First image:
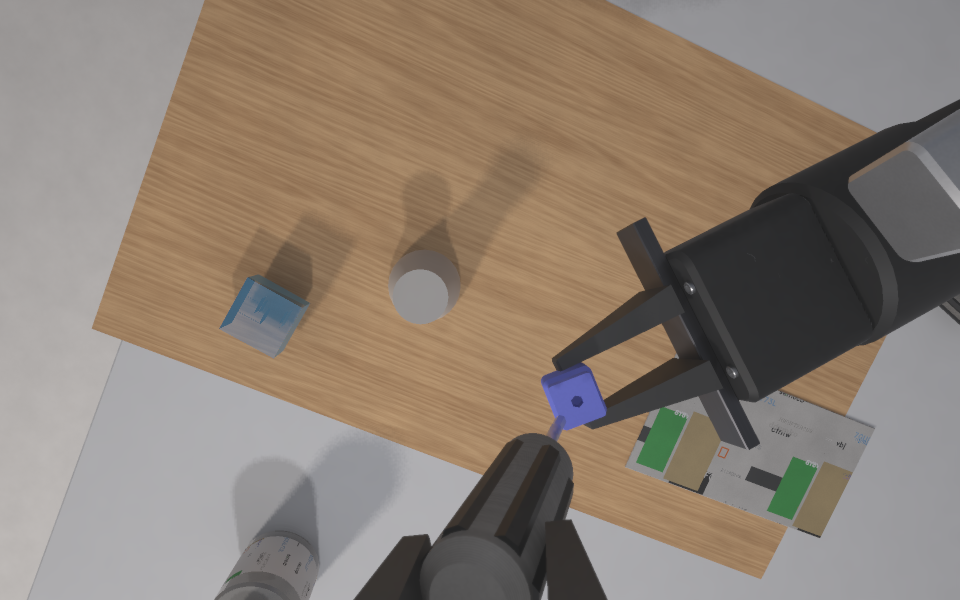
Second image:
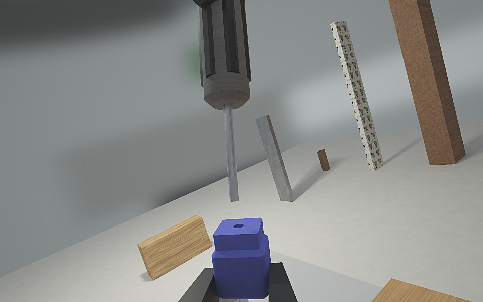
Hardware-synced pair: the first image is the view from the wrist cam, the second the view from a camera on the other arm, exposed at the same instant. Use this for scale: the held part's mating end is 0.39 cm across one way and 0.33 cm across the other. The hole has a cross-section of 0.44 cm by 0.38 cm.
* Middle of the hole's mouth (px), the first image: (577, 401)
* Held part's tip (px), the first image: (560, 420)
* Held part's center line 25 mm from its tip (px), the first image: (547, 445)
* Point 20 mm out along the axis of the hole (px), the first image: (585, 412)
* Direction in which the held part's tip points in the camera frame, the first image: [0.29, -0.09, 0.95]
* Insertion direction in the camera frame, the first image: [0.05, 0.01, 1.00]
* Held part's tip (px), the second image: (234, 201)
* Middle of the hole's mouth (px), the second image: (238, 225)
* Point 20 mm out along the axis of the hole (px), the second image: (232, 172)
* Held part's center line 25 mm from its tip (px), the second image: (230, 139)
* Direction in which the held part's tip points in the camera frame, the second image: [0.08, 0.98, -0.17]
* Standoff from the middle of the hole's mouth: 7.1 mm
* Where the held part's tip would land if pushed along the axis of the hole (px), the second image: (236, 218)
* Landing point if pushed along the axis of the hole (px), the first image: (558, 415)
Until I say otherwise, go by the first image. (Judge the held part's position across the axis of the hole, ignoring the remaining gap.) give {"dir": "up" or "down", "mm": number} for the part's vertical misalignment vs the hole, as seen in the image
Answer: {"dir": "down", "mm": 5.0}
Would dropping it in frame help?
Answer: No
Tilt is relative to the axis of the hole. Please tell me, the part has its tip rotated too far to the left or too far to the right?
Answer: Too far to the right.
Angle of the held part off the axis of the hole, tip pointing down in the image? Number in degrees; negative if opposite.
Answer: -6
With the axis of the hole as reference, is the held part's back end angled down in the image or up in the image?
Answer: Down
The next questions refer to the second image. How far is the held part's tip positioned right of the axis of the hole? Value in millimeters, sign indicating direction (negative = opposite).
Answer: -0.4
